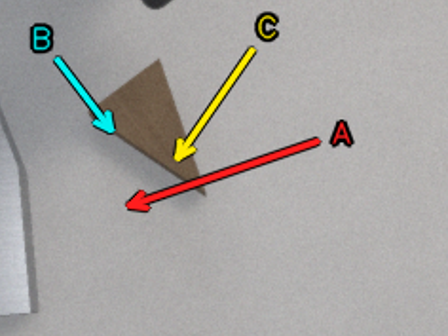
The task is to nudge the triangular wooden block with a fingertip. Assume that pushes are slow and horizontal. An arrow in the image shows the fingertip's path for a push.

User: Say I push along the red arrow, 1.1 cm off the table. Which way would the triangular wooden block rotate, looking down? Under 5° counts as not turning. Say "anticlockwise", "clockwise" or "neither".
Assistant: clockwise
